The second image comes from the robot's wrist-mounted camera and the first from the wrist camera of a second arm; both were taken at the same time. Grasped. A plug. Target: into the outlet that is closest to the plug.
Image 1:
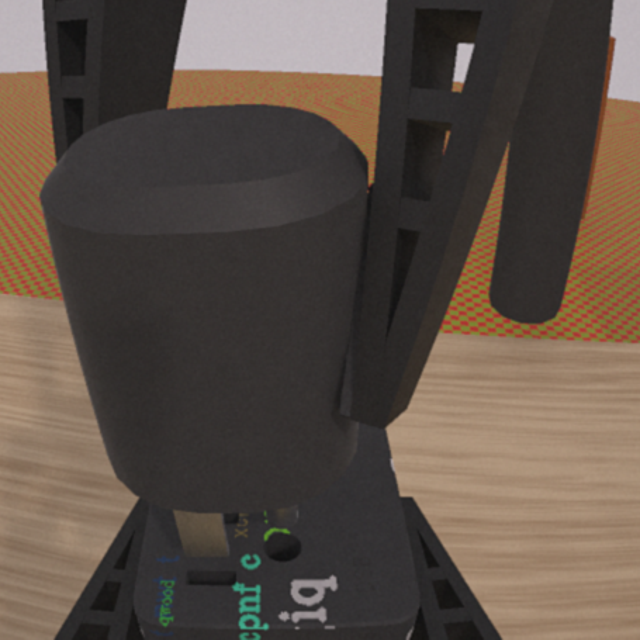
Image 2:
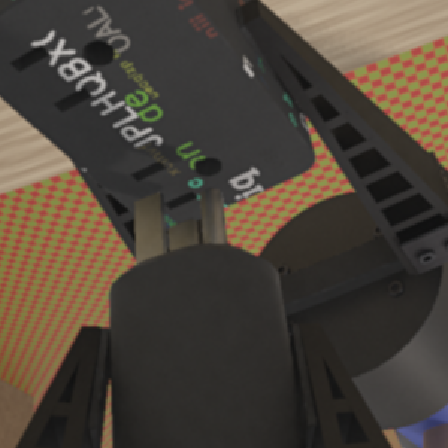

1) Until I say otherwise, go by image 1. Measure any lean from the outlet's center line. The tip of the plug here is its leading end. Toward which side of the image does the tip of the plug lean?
Right
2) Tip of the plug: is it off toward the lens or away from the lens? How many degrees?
Away from the lens, 3.8°
